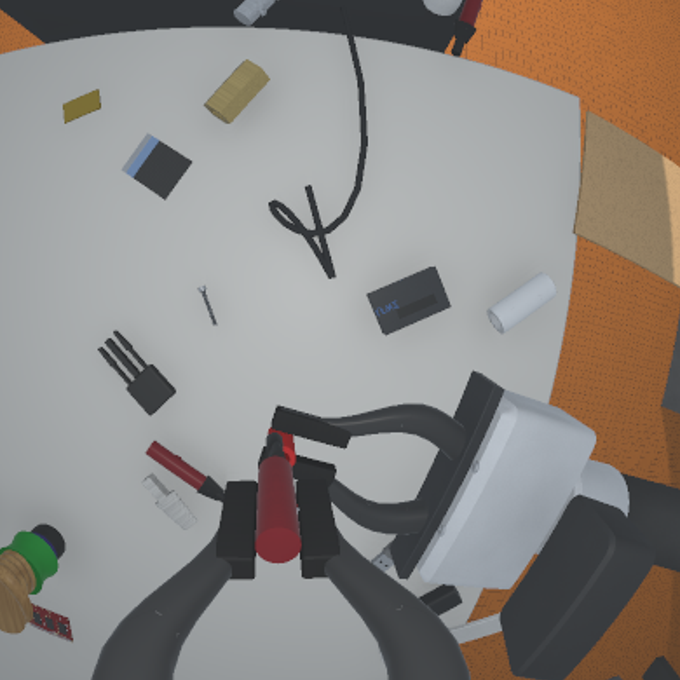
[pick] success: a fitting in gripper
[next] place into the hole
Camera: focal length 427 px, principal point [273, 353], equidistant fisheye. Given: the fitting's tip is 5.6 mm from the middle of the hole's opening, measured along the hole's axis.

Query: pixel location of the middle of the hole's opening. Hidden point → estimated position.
[281, 459]
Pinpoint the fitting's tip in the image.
[274, 439]
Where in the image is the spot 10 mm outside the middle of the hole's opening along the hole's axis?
[282, 472]
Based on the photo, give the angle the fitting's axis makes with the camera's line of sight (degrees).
22°
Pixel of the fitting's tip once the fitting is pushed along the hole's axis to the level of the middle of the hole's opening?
[274, 433]
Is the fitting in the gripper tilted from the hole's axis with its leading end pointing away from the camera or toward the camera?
Away
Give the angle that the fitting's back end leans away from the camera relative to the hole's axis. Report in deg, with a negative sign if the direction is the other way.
-4
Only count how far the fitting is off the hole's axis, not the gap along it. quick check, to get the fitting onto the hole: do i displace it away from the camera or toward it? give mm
away from the camera, 11.3 mm
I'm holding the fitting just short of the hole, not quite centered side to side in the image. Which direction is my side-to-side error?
Leftward.
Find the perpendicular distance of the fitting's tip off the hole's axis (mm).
11.6 mm
